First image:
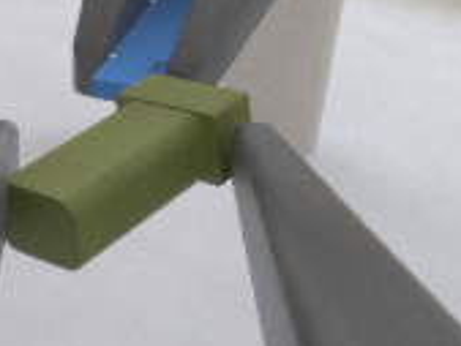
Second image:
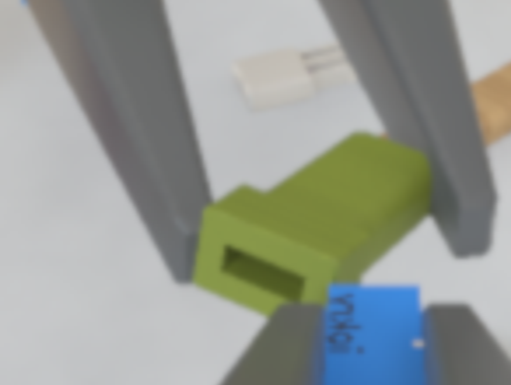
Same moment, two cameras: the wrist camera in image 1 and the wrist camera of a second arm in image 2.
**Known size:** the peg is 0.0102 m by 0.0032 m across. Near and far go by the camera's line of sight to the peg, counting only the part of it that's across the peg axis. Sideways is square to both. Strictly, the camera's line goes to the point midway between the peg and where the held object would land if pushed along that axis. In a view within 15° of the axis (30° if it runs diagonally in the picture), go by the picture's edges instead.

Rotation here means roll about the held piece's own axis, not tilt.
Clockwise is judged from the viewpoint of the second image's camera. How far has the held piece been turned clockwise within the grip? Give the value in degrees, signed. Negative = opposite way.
10
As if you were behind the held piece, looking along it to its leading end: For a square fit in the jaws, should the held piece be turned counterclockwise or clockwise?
clockwise
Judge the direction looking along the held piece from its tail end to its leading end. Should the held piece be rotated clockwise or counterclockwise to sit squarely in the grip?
clockwise
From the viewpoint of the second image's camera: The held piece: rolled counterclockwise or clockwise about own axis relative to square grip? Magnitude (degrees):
10 deg clockwise
